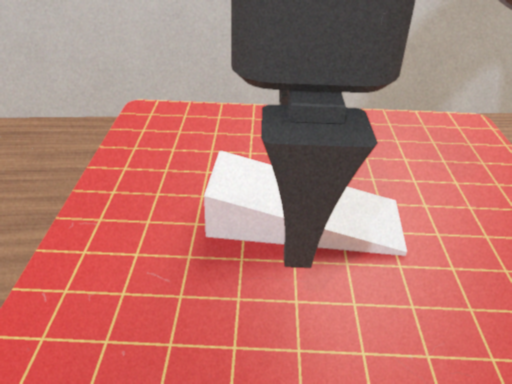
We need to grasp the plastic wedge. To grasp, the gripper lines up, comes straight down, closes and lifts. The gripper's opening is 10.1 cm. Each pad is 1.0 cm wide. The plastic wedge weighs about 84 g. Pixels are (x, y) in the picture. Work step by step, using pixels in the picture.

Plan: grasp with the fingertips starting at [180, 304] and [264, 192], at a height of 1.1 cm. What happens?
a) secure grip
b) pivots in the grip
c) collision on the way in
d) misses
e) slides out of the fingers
Way in: a finger hits the plastic wedge at [258, 174].
Answer: c
